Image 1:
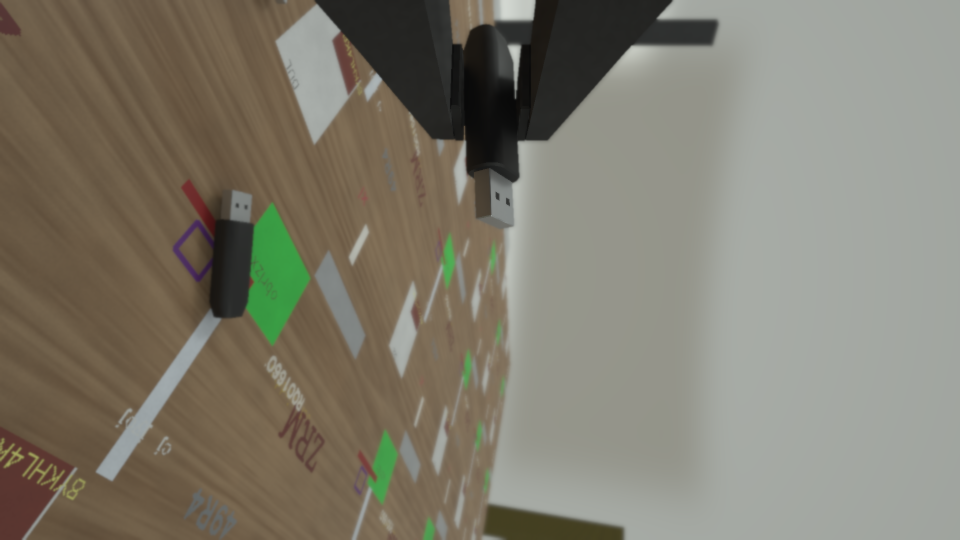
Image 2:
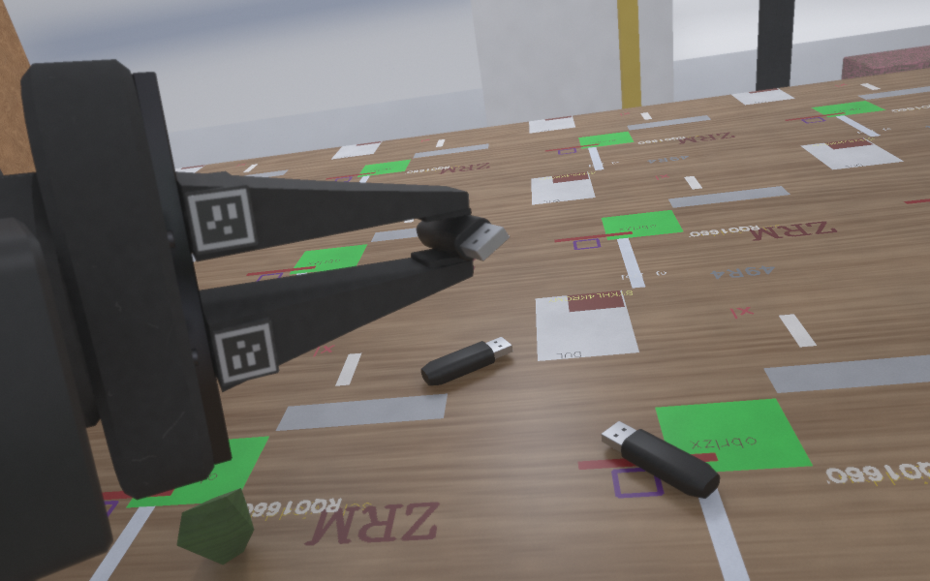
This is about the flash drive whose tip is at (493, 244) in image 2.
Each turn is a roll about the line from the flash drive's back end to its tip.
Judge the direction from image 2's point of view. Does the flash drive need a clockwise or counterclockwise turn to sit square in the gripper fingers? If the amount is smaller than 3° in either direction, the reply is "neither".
Clockwise

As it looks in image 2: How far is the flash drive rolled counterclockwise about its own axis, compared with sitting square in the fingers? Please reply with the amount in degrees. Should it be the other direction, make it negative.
30
